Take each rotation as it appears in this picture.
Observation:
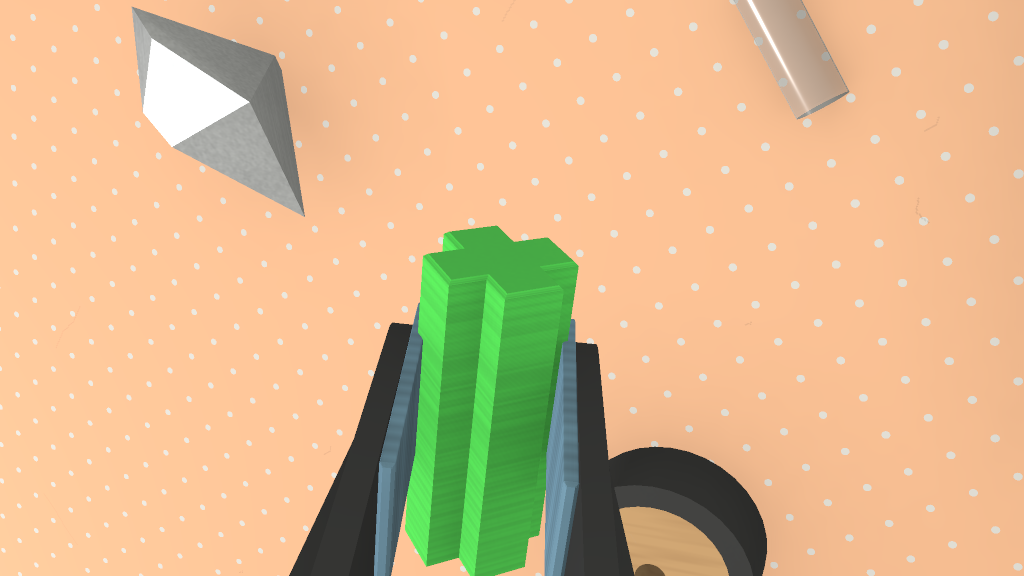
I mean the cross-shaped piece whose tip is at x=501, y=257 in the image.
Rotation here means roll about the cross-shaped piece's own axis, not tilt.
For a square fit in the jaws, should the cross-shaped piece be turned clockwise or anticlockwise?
Clockwise
